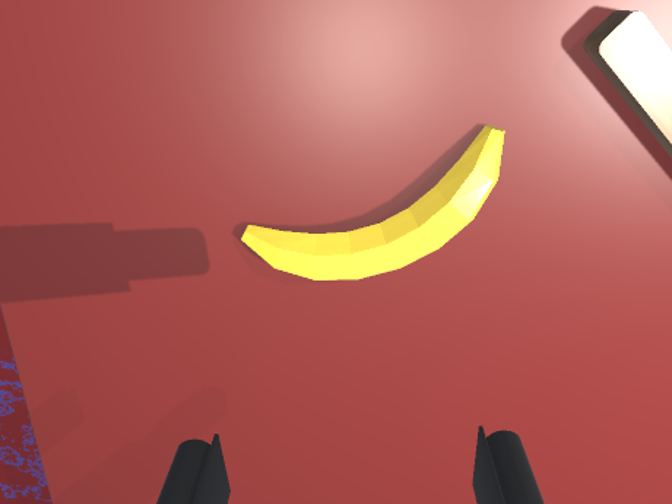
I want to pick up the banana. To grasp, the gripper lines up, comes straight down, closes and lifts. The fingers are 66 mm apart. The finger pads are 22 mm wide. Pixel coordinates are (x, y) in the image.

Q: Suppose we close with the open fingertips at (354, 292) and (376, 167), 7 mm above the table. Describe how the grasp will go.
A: It's held firmly, and lifts cleanly.
